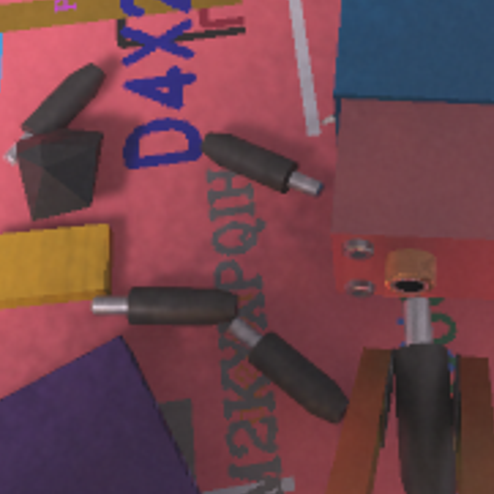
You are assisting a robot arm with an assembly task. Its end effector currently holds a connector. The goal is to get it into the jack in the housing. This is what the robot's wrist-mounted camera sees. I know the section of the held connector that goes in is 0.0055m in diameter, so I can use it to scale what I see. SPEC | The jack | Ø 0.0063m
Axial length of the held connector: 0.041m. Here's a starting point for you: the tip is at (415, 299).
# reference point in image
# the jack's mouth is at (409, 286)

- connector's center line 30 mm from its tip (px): (428, 452)
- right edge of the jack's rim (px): (425, 286)
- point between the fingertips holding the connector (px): (424, 374)
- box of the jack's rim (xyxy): [394, 280, 424, 291]
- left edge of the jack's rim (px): (394, 285)
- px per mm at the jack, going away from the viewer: 1.9
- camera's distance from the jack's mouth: 19.8 cm
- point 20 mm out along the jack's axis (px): (406, 381)
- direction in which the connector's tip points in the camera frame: [-0.07, -0.85, 0.52]
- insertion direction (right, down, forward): [0.03, -0.85, 0.52]
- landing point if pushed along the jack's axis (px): (416, 278)
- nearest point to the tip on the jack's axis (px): (409, 306)
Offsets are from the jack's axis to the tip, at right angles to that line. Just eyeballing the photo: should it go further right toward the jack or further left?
It should go further left.
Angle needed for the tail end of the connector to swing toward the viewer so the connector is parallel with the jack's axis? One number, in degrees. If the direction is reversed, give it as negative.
0
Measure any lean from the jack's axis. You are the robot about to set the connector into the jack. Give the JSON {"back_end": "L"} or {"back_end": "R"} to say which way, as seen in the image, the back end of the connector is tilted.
{"back_end": "R"}
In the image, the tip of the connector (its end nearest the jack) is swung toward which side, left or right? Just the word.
left
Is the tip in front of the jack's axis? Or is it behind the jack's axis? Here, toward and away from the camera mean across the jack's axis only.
in front
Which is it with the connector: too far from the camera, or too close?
Too close to the camera, 4.0 mm.
